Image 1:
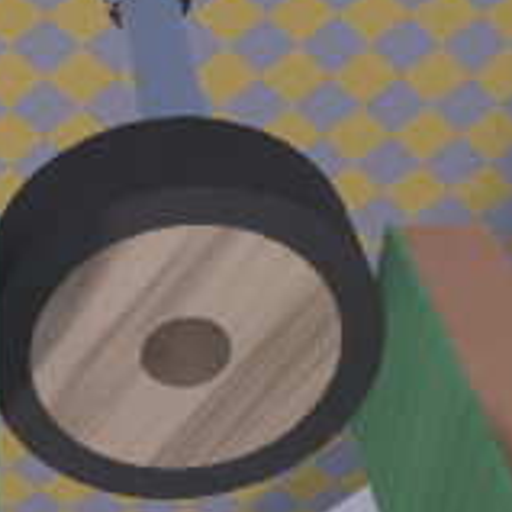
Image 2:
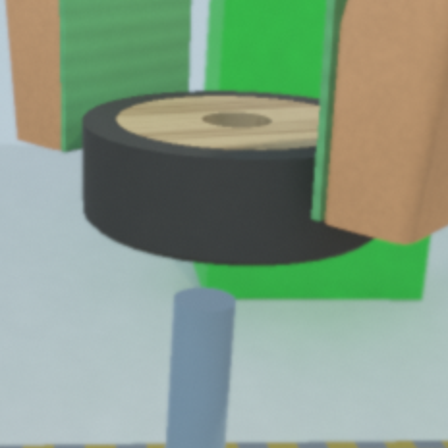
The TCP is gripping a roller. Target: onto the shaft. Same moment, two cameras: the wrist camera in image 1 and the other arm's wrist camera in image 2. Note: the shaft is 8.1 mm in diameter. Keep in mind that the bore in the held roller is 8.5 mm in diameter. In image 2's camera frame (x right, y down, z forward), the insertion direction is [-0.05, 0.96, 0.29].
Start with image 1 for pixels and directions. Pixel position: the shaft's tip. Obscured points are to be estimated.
(188, 193)
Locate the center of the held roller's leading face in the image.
(169, 269)
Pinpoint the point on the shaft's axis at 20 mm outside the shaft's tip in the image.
(215, 322)
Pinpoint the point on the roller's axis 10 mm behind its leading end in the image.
(183, 338)
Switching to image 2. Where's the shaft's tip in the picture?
(204, 299)
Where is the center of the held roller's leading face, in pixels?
(232, 214)
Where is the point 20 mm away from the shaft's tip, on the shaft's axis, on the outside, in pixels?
(214, 150)
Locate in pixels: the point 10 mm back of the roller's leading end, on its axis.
(236, 135)
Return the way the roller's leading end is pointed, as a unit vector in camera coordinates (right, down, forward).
[-0.02, 0.95, 0.30]
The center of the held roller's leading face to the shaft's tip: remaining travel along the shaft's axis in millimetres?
12.6 mm
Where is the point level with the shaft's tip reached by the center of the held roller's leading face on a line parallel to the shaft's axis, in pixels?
(226, 307)
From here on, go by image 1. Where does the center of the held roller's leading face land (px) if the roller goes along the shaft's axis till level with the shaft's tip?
(156, 192)
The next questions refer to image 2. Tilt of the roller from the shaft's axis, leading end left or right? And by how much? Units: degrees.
2 degrees right
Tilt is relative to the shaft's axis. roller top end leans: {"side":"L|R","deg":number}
{"side":"L","deg":2}
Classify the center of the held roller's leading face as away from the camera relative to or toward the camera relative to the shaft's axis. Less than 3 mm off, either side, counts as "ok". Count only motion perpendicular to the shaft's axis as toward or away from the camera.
ok
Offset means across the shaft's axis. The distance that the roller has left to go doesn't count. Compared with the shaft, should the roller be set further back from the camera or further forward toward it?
Further back
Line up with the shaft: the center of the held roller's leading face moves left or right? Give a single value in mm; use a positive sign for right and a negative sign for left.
-2.8
